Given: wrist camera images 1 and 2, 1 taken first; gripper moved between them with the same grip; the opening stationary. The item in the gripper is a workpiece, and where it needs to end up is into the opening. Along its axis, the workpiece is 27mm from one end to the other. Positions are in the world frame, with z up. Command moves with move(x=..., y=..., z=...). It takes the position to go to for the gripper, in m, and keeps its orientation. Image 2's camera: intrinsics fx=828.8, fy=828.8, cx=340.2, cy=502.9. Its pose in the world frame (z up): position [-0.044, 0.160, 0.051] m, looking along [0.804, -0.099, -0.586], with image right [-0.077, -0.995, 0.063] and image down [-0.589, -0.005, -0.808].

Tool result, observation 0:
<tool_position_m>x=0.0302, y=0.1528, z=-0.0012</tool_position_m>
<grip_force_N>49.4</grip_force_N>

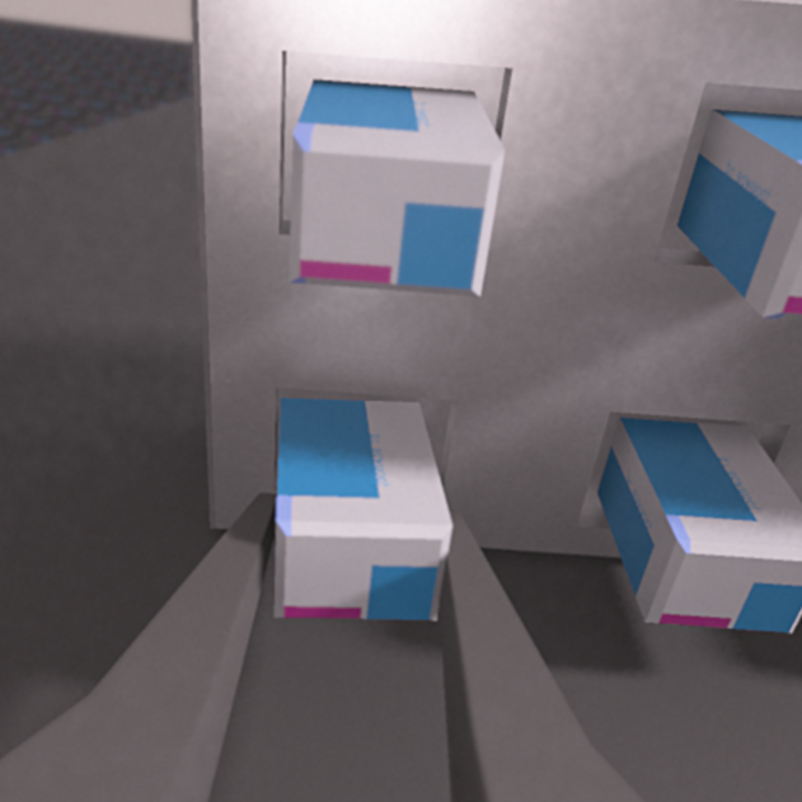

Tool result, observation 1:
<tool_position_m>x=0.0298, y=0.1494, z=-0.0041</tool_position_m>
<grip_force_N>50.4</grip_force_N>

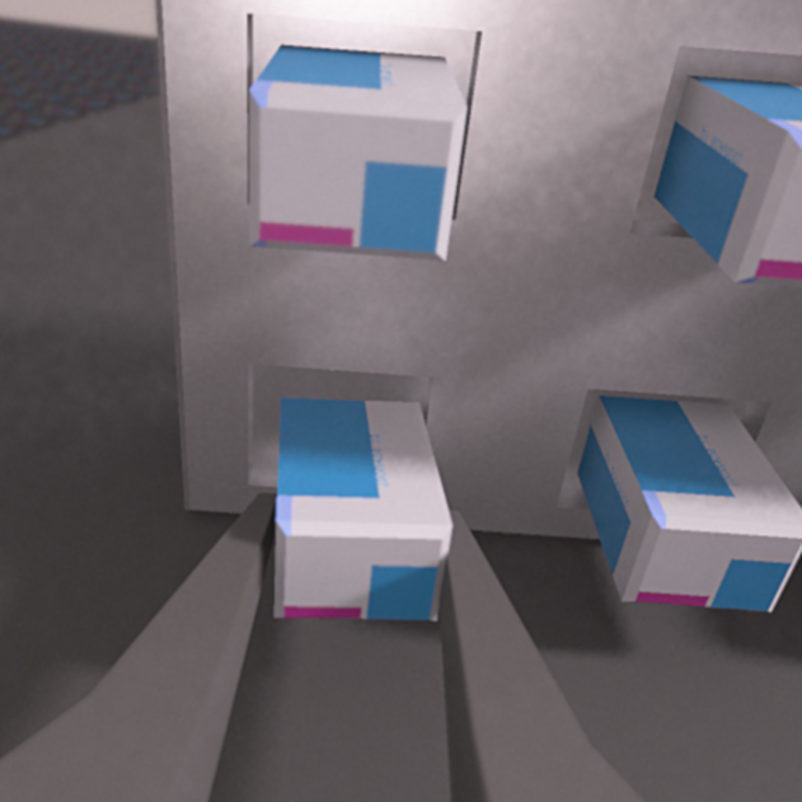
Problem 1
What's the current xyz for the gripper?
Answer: x=0.0298, y=0.1494, z=-0.0041
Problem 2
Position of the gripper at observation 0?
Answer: x=0.0302, y=0.1528, z=-0.0012
